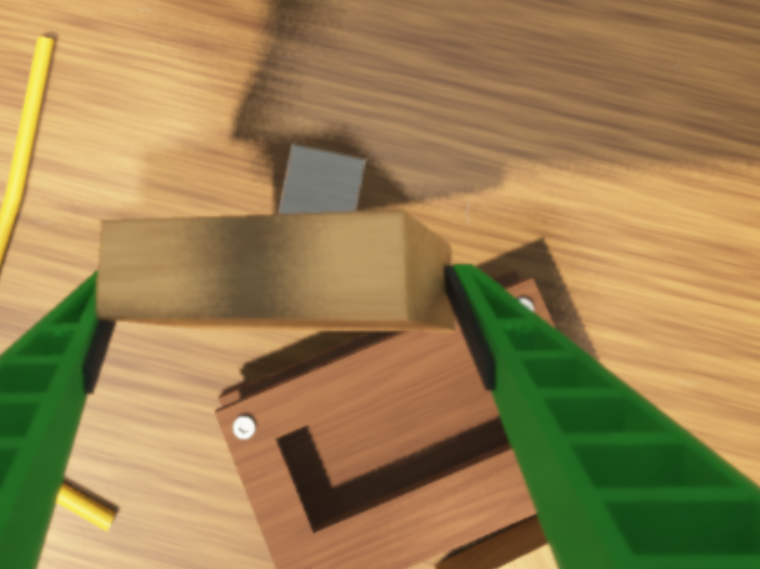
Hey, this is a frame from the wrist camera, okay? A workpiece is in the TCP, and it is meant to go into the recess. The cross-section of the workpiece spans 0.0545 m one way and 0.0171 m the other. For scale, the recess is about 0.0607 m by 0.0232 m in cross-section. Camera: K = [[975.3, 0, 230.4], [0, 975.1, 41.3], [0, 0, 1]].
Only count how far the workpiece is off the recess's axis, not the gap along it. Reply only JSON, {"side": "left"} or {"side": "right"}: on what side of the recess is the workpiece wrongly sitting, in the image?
{"side": "left"}
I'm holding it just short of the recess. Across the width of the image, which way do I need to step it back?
To the right.
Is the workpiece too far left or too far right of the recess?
left
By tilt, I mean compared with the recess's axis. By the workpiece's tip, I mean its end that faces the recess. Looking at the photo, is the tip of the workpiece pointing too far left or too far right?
It's pointing too far right.
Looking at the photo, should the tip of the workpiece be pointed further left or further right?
It should be pointed further left.
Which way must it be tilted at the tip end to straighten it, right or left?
left
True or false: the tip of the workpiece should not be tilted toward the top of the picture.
False
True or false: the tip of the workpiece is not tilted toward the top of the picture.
True
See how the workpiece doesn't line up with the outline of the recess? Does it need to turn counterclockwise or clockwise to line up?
counterclockwise
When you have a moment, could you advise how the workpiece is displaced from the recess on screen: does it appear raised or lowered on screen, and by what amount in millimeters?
Raised, 37.7 mm
